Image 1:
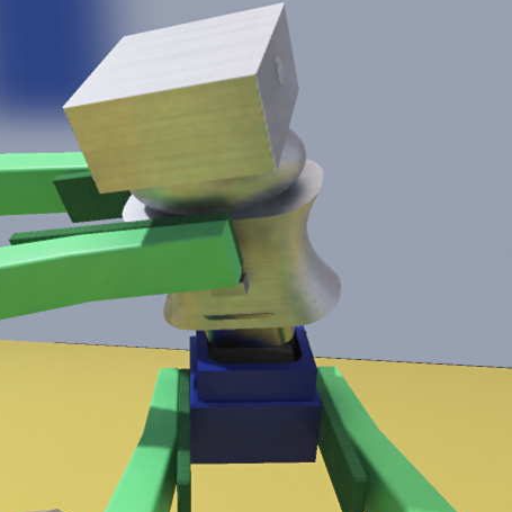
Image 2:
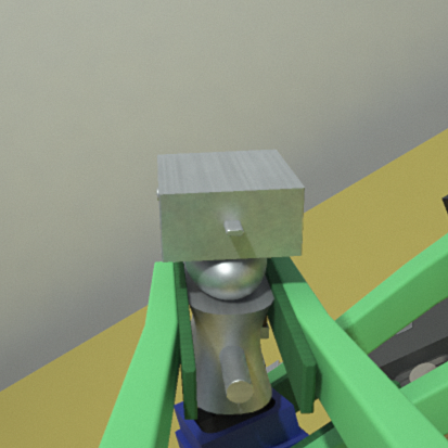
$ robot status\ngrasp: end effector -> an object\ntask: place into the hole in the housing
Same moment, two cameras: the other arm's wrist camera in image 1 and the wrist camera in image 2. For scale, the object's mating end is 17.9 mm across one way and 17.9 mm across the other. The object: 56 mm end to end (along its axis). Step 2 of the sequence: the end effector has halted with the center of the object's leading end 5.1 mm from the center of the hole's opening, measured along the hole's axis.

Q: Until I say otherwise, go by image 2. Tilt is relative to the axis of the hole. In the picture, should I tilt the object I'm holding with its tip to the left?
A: No
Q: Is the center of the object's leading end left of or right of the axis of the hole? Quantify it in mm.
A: 0 mm
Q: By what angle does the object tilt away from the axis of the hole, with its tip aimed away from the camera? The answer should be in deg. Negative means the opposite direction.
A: +13
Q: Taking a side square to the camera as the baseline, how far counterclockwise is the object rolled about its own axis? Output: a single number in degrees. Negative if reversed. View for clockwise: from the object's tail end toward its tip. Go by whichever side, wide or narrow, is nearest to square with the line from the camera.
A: +6
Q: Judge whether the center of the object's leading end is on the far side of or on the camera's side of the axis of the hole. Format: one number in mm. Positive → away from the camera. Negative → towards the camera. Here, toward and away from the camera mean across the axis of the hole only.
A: +1
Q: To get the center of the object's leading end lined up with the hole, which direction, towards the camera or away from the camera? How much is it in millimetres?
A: Towards, 1 mm
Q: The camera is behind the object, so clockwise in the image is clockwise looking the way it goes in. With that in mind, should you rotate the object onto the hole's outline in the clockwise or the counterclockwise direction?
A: Rotate it in the counterclockwise direction.
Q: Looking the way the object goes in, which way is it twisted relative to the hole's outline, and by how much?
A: Clockwise, 16°
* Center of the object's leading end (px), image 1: x=255, y=318
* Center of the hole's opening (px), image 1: x=252, y=338
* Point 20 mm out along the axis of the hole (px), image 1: x=256, y=252
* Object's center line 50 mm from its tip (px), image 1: x=190, y=90
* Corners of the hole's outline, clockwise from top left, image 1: x=205, y=315, x=290, y=314, x=305, y=363, x=208, y=364
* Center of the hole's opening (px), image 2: x=229, y=405
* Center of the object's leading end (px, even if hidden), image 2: x=225, y=385
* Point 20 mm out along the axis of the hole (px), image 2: x=207, y=331
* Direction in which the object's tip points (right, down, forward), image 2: [0.04, 0.94, 0.35]
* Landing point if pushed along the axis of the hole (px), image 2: x=230, y=403
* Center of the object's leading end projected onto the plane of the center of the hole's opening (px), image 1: x=254, y=339
